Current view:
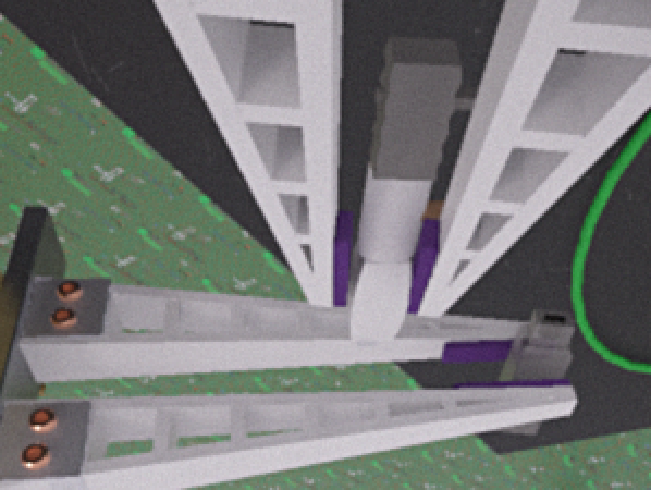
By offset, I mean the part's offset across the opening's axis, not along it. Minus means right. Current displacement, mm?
33.9 mm

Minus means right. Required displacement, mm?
-33.9 mm

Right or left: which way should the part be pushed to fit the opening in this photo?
It should be pushed to the right.

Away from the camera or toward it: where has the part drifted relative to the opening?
Toward it

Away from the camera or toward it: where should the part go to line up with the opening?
Away from it

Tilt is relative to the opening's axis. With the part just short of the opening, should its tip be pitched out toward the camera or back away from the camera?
Out toward the camera

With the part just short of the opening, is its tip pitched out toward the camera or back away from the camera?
Back away from the camera

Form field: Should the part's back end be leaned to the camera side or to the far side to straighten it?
The back end should be leaned 3° to the far side.

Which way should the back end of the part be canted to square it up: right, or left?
It should be canted left.

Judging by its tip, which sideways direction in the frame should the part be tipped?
Right

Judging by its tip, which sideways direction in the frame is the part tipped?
Left
